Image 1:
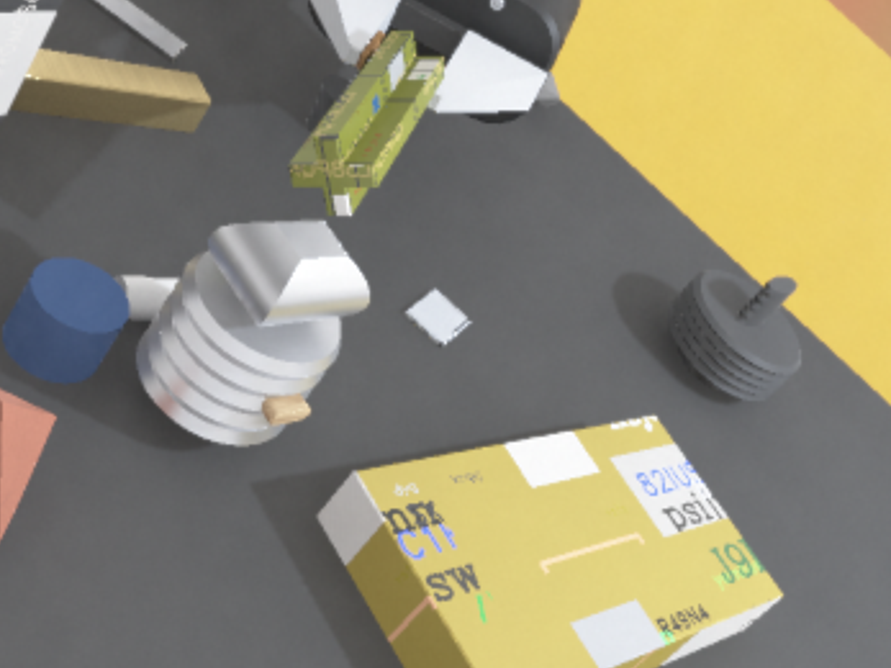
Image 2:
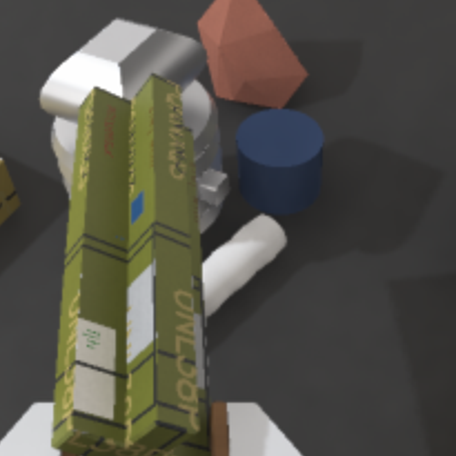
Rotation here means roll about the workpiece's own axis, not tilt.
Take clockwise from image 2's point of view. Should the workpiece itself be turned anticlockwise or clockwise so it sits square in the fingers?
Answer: anticlockwise
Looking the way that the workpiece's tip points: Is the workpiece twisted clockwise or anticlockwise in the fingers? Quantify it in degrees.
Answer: 31 degrees clockwise
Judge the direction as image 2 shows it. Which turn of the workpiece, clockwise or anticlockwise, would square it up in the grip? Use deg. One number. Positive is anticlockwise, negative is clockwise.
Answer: +31
